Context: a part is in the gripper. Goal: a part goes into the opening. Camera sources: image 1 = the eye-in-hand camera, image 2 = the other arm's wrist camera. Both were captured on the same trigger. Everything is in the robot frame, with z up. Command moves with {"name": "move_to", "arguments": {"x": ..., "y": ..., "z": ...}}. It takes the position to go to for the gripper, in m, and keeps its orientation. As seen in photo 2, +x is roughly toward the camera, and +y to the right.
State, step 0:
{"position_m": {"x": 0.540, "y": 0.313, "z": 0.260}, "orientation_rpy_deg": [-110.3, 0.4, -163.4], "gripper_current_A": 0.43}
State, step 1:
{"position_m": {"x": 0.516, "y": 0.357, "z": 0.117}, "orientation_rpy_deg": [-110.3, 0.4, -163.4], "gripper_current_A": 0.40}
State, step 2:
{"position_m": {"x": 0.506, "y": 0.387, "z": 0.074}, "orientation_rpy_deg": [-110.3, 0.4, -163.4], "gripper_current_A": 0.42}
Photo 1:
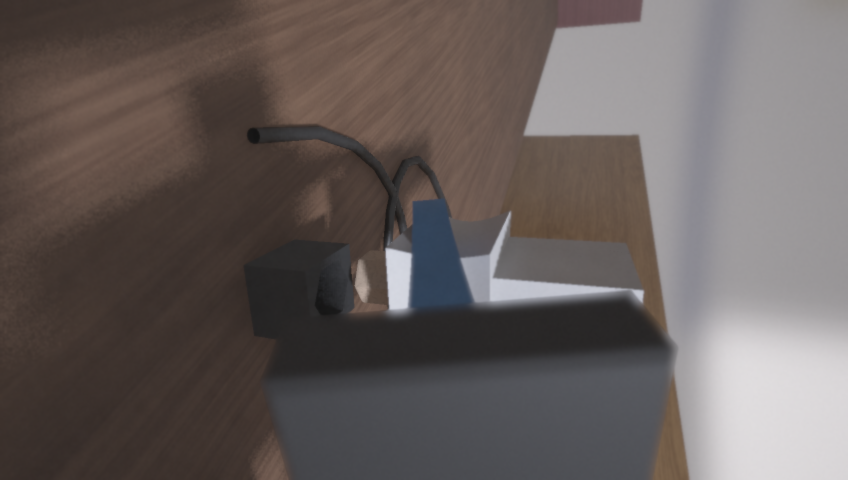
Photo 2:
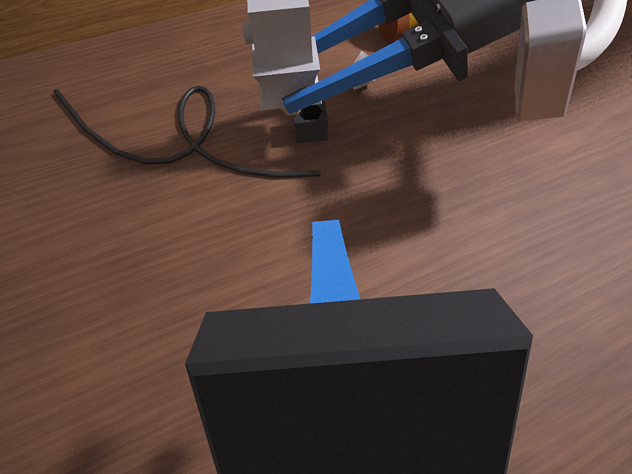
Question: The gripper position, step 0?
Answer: {"x": 0.540, "y": 0.313, "z": 0.260}
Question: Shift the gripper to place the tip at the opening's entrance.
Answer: {"name": "move_to", "arguments": {"x": 0.504, "y": 0.400, "z": 0.070}}
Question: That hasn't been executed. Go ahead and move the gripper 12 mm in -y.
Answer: {"name": "move_to", "arguments": {"x": 0.506, "y": 0.375, "z": 0.074}}
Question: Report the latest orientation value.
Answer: [-110.3, 0.4, -163.4]
